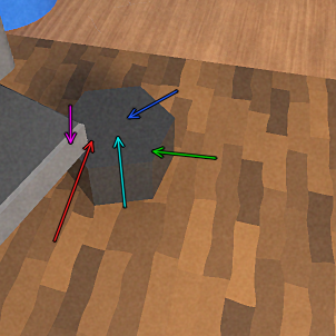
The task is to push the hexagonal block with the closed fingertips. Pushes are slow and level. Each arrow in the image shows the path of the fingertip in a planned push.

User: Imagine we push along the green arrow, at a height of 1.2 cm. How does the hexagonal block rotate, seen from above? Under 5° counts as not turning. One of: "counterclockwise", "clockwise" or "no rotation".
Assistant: no rotation

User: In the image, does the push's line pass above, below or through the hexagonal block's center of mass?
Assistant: Through it

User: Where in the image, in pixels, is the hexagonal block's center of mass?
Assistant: (118, 143)

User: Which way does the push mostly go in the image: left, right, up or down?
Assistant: left

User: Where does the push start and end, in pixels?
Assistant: From (215, 158) to (153, 151)
